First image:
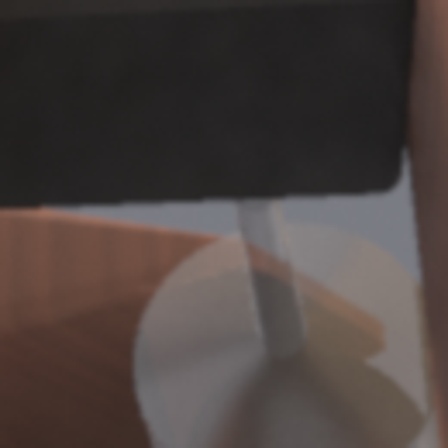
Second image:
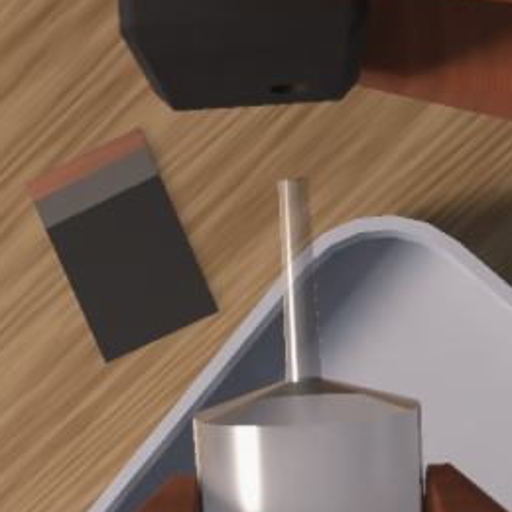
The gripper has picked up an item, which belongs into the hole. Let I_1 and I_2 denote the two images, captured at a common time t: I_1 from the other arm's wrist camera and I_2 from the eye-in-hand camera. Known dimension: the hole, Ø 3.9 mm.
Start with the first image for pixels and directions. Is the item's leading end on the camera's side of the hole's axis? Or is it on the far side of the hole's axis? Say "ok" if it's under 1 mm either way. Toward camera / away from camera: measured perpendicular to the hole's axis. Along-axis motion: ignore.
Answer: ok
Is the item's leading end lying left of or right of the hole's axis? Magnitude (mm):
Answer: 0.0 mm
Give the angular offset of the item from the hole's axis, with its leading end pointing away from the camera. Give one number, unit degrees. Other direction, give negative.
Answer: 0.4
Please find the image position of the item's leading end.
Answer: [255, 193]
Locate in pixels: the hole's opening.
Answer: [253, 120]
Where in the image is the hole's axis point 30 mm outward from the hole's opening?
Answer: [256, 346]
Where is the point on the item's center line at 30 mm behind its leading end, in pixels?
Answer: [296, 402]
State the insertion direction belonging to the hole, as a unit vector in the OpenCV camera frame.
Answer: [-0.10, -0.63, -0.77]
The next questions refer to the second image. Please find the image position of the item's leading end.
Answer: [293, 179]
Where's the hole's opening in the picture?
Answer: [288, 88]
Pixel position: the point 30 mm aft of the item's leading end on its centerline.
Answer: [310, 482]
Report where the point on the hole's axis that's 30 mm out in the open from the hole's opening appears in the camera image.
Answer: [301, 401]
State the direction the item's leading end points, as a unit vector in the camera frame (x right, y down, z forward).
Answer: [-0.07, -0.97, -0.24]
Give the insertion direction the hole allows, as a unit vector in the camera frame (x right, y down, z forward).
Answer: [-0.05, -0.99, -0.14]
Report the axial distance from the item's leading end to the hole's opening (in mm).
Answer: 8.5 mm
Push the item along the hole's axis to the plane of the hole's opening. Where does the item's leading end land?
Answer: [289, 88]
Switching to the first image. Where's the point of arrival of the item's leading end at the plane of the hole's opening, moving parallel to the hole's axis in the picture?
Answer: [254, 122]
